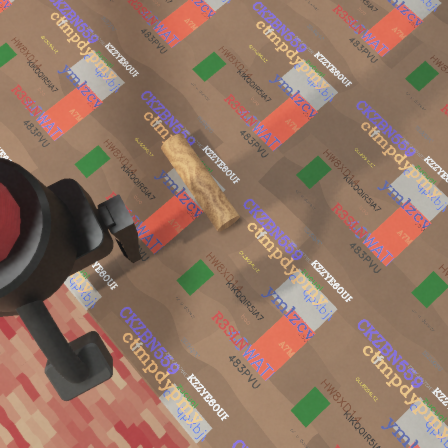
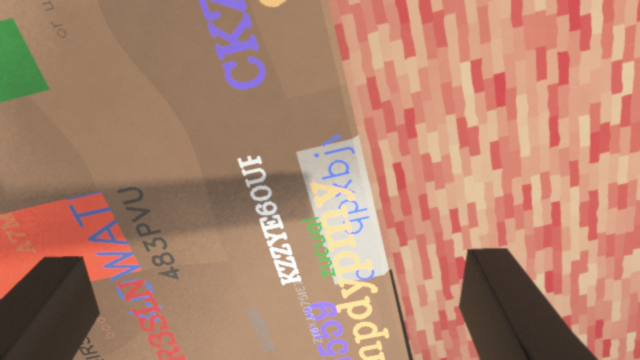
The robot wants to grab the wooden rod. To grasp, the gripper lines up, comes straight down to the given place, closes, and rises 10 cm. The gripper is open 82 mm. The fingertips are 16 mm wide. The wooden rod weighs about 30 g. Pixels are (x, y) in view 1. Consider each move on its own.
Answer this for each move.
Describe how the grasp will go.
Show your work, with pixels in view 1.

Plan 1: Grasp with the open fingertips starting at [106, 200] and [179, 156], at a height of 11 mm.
Way in: a finger hits the wooden rod at [175, 144].
Answer: A finger hits the wooden rod on the way in.

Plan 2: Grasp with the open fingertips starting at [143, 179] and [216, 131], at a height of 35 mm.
Way in: clear.
Between the pads: nothing. They close 10 mm short of it.
Answer: The fingers miss it, and close on air.
